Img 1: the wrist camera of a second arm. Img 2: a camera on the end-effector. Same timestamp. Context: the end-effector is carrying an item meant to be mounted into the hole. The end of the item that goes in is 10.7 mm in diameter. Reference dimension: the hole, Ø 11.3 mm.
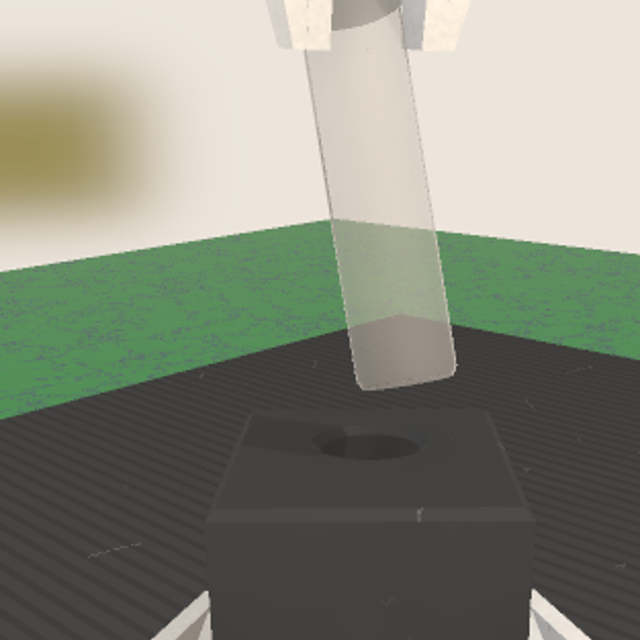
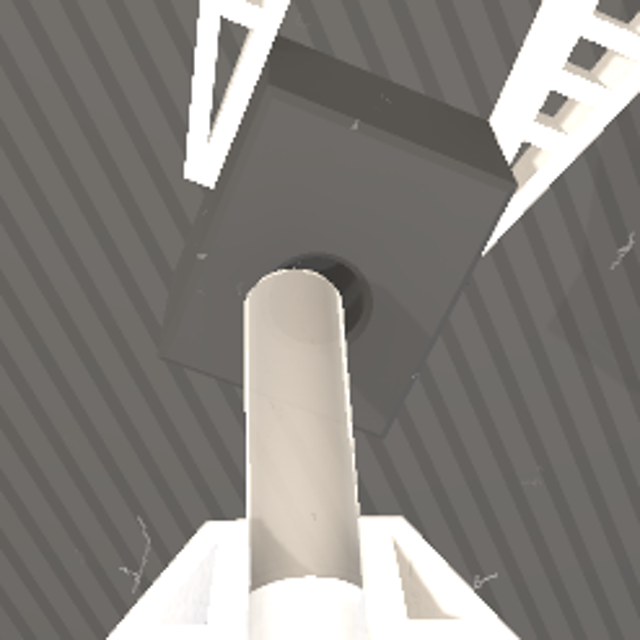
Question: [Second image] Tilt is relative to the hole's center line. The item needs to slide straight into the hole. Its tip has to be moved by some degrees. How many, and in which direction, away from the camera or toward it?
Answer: 20 degrees, away from the camera.
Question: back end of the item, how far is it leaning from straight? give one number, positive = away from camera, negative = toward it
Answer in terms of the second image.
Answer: +20°
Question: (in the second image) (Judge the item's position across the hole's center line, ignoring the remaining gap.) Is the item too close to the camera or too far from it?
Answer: Too close
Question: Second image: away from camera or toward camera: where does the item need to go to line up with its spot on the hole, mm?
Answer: away from camera, 4 mm
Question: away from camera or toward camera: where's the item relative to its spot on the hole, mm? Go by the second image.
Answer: toward camera, 4 mm
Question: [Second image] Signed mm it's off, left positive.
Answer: 3 mm
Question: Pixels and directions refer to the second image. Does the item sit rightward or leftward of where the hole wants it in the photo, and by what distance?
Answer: Leftward, 3 mm
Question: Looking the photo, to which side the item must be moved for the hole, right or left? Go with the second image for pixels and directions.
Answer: Right
